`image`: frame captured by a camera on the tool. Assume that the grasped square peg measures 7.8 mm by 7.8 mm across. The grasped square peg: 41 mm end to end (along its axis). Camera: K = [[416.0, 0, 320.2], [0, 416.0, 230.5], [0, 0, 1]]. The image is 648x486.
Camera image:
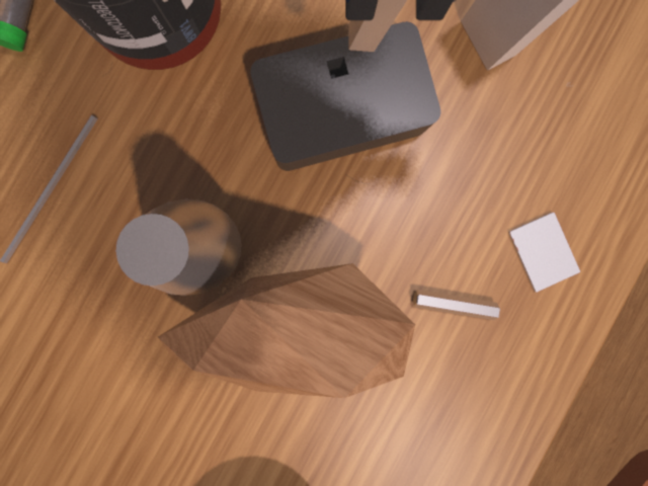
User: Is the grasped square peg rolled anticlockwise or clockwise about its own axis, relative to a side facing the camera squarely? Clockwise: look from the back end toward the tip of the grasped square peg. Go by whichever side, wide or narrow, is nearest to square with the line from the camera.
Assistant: Anticlockwise
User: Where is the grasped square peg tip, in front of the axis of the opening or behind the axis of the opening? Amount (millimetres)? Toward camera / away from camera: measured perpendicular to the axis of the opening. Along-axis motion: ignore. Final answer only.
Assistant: In front, 12.1 mm
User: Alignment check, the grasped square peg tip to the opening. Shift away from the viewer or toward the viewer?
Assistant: Away
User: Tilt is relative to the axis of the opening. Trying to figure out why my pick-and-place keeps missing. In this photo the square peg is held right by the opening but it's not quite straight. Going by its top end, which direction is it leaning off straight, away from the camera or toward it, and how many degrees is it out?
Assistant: Away from the camera, 3°
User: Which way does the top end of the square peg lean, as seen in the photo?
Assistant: Right
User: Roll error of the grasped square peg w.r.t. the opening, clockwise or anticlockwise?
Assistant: Clockwise
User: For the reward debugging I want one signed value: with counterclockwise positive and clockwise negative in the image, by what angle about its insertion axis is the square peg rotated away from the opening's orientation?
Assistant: -15°
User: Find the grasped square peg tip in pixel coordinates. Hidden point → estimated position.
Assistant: (361, 38)
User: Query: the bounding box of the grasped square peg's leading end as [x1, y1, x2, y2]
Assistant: [349, 26, 372, 51]
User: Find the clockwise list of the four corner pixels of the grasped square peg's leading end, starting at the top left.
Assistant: (349, 26), (371, 28), (372, 51), (350, 49)
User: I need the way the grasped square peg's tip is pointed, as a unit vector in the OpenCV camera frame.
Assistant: [-0.18, 0.04, 0.98]
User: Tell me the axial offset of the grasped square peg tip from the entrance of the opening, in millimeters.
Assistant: 53.6 mm
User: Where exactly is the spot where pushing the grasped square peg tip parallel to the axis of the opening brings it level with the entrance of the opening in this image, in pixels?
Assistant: (344, 97)
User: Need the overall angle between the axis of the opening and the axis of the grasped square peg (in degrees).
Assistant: 8°
